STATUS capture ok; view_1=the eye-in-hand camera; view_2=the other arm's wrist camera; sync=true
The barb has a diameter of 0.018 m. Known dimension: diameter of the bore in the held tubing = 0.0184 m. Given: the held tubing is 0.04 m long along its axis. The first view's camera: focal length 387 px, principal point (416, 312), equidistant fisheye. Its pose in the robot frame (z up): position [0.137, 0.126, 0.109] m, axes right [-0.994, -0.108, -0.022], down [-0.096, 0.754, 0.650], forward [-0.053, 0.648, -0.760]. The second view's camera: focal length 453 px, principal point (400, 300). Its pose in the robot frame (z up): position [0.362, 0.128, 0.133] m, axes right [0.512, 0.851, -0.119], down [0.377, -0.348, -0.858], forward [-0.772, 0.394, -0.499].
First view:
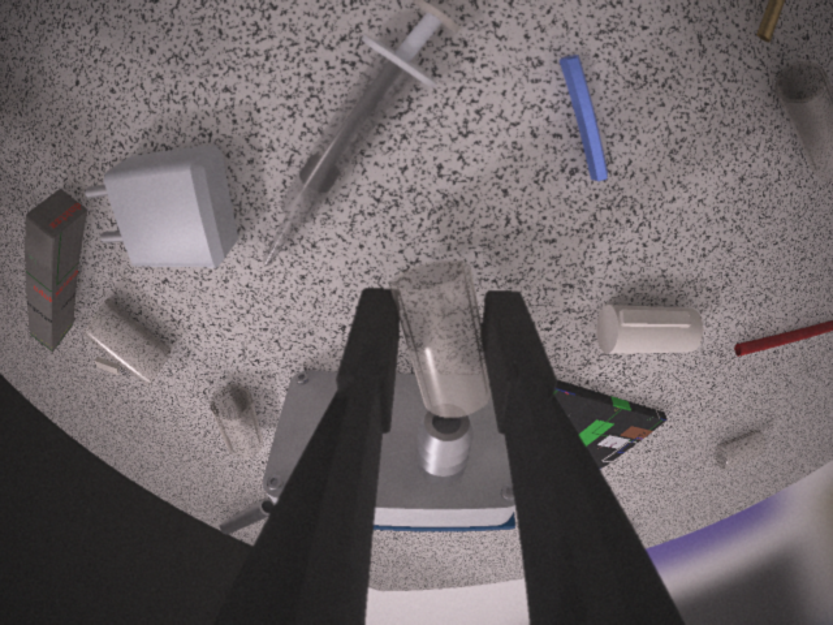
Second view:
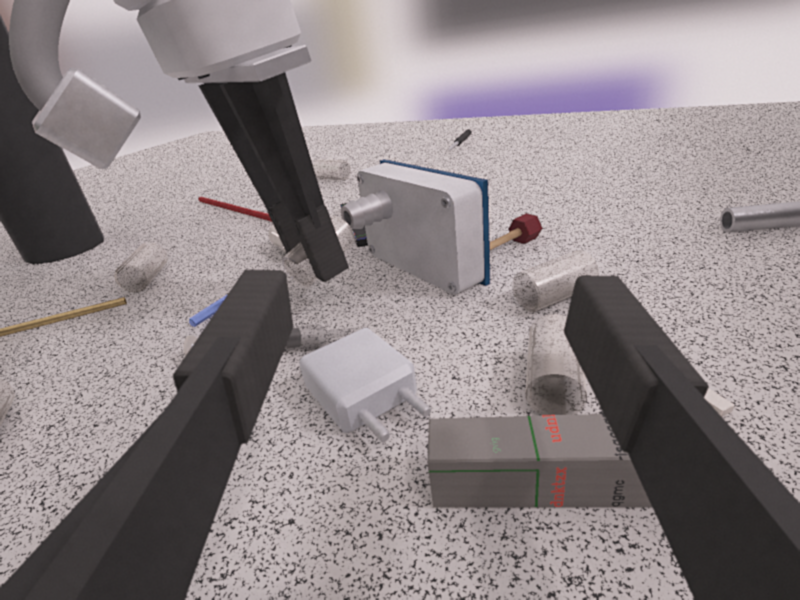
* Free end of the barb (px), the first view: (446, 421)
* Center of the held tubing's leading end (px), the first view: (458, 394)
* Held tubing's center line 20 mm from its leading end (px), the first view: (445, 340)
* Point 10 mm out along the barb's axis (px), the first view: (449, 402)
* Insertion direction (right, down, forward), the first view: [0.00, 0.76, 0.65]
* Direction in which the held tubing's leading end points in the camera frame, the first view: [0.23, 0.88, 0.41]
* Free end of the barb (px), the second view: (347, 217)
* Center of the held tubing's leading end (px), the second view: (341, 230)
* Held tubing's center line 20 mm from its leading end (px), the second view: (319, 250)
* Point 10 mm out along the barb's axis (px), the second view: (332, 222)
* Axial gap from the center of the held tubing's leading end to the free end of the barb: 3.9 mm
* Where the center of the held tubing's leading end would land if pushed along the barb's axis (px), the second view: (346, 228)
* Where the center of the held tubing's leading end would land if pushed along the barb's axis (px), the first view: (457, 402)
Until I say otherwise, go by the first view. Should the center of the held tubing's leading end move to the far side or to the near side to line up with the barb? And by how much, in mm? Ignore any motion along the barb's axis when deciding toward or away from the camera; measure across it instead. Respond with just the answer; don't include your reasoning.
8.0 mm to the near side
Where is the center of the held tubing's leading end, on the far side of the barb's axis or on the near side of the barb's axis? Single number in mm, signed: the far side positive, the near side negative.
8.0
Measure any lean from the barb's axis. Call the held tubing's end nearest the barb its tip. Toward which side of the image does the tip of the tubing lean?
Right
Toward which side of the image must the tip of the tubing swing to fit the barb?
Left
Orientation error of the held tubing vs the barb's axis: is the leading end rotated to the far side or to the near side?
Near side
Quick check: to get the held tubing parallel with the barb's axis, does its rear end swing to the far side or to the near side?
Near side
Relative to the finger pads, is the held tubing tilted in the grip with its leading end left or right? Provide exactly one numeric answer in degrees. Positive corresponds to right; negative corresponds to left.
14
